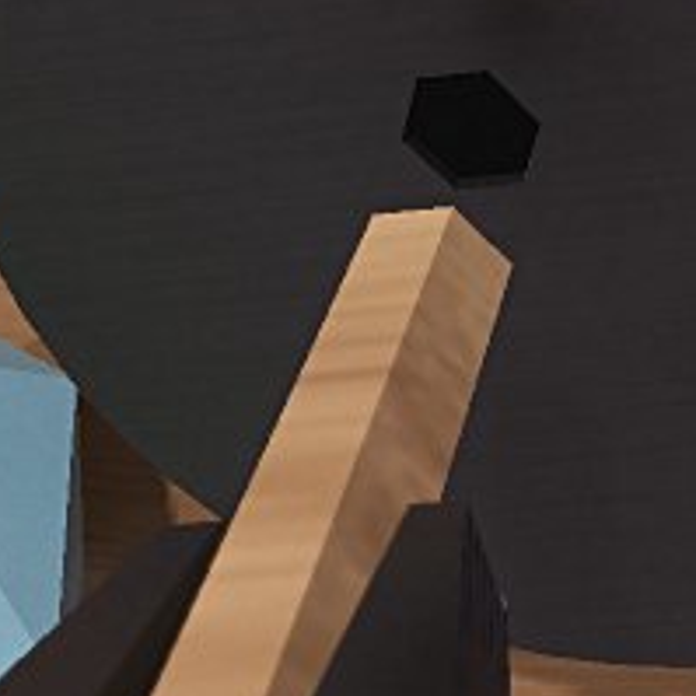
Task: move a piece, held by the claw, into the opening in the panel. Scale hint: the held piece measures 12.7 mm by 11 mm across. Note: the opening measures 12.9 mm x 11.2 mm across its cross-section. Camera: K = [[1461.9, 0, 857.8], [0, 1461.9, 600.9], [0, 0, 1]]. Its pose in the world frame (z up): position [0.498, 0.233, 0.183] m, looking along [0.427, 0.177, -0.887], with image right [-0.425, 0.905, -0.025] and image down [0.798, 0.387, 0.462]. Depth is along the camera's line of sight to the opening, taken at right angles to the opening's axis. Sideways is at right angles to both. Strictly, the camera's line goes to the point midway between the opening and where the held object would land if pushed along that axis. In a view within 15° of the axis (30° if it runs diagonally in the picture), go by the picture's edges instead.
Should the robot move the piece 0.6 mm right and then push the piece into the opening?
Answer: No. That move goes the wrong way. Tilt the piece's back end 3° farther from the camera, pivoting on its leading end. Move the piece 0.6 mm left. Then slide it straight in.

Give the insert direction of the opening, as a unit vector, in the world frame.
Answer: [-0.29, -0.18, -0.94]

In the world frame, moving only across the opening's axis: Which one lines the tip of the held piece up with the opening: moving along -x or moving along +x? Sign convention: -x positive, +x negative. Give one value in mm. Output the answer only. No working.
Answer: -0.4

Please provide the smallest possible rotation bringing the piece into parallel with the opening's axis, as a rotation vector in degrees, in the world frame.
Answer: [-2, 3, 0]

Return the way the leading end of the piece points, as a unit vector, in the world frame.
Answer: [-0.24, -0.15, -0.96]
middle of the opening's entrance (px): (471, 132)
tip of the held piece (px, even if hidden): (436, 268)
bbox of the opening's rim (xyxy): [403, 71, 538, 189]
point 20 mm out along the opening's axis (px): (429, 260)
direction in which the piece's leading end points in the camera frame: [-0.01, -0.69, 0.72]
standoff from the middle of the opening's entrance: 21.3 mm
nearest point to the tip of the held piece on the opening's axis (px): (426, 269)
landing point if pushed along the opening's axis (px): (479, 131)
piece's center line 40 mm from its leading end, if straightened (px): (318, 645)
